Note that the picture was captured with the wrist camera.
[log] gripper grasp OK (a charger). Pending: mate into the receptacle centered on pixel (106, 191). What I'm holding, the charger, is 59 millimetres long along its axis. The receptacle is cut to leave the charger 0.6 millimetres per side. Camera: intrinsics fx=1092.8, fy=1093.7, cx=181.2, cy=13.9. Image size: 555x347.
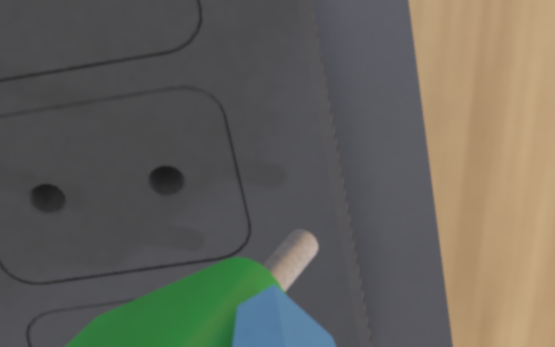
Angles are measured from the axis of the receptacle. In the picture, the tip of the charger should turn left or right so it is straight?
left

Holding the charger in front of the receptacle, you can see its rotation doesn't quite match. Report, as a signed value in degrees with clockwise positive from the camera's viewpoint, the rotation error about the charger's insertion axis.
-28 degrees

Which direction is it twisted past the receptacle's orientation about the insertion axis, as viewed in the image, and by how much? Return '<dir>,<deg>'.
counterclockwise,28

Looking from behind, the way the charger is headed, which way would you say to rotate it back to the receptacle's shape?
Clockwise.

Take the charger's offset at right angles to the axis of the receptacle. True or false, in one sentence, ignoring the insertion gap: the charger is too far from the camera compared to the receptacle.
True, it is too far from the camera.

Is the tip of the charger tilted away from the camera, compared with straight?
Yes

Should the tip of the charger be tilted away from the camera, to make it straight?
No

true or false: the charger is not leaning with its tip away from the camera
false

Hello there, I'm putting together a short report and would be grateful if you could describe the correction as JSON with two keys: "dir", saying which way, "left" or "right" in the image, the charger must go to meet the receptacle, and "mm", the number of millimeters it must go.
{"dir": "left", "mm": 23.0}

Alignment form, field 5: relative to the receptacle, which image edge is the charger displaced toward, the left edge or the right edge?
Right edge
